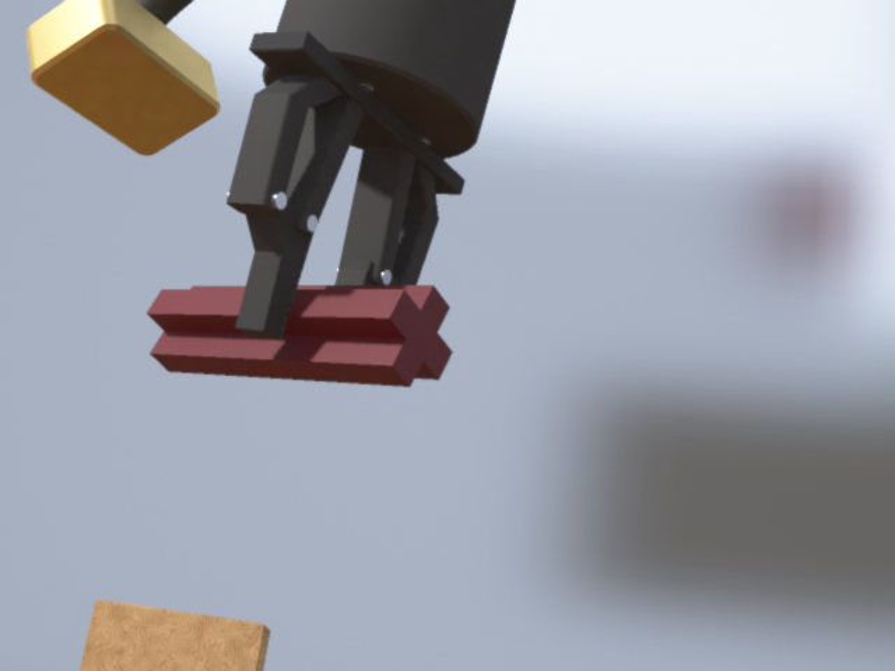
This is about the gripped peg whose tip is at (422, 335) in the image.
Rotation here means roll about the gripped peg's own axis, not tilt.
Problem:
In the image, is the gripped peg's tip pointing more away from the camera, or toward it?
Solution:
toward
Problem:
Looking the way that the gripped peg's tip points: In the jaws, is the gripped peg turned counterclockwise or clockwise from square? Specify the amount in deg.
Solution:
counterclockwise, 18°
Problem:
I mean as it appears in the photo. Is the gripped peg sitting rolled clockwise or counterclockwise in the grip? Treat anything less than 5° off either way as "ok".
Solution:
clockwise
